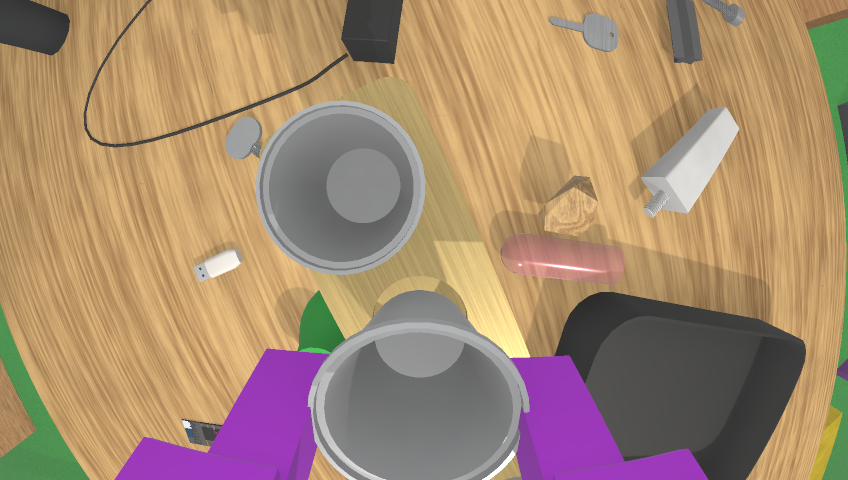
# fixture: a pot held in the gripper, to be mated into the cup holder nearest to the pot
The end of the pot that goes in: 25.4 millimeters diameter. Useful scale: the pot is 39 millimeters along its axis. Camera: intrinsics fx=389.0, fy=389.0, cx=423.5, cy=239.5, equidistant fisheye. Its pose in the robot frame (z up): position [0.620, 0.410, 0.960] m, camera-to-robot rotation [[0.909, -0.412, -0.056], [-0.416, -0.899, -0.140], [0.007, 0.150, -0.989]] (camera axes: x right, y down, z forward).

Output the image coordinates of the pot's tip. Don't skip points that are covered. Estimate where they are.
(419, 336)
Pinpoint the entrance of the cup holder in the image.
(420, 322)
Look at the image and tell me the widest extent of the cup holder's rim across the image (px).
95 px
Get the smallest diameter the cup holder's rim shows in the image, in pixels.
88 px
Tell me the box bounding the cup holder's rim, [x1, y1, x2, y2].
[372, 275, 467, 364]
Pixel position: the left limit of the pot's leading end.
(371, 335)
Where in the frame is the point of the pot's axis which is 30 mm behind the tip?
(418, 397)
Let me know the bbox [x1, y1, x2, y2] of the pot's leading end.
[371, 290, 468, 378]
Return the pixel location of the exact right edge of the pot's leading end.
(468, 336)
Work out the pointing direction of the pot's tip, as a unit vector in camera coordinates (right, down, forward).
[0.00, -0.15, 0.99]
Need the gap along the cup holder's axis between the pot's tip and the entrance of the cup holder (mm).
11.6 mm
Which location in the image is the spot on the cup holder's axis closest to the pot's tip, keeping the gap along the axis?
(419, 337)
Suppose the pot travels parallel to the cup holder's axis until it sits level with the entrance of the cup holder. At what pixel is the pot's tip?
(420, 321)
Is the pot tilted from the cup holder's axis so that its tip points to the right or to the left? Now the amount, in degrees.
0°
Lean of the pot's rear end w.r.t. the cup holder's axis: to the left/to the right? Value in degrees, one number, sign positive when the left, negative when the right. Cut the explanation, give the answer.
0
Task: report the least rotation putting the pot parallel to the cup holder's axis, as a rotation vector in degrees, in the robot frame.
[0, 0, 0]
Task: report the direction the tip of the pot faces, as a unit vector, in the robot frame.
[0.00, 0.00, -1.00]
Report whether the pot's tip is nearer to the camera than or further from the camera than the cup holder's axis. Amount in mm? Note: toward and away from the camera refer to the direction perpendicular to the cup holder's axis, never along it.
Nearer, 0.3 mm
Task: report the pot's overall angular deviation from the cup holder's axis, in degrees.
0°
